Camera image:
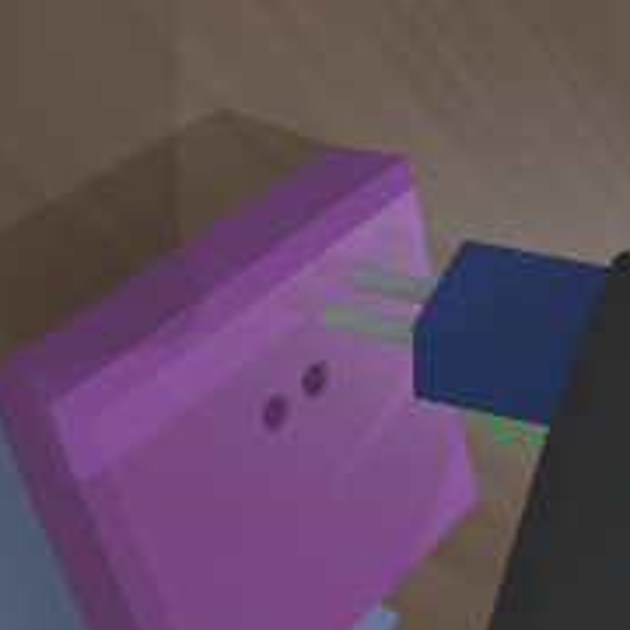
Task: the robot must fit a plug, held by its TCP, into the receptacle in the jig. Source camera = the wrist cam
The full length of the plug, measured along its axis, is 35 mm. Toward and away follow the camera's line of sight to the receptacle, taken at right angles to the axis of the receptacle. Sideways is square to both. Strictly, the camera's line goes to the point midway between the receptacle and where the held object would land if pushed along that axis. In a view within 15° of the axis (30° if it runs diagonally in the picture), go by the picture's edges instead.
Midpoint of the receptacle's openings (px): [296, 397]
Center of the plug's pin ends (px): [341, 294]
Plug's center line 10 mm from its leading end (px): [475, 323]
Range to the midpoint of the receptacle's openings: 10.4 cm
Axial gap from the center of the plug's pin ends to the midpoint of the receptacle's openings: 8.4 mm
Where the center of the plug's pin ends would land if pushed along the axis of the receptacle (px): [256, 273]
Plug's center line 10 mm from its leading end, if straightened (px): [455, 321]
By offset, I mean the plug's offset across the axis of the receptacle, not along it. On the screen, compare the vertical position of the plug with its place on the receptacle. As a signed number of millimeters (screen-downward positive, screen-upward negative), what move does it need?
+8.4 mm
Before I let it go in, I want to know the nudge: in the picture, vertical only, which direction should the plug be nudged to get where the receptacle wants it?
Down
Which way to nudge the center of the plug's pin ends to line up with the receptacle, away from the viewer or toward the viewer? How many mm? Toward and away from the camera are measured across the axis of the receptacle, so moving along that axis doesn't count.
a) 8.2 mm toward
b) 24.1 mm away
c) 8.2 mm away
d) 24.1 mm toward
c
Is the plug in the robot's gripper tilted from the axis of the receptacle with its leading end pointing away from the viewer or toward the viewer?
Toward
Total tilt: 20.0°
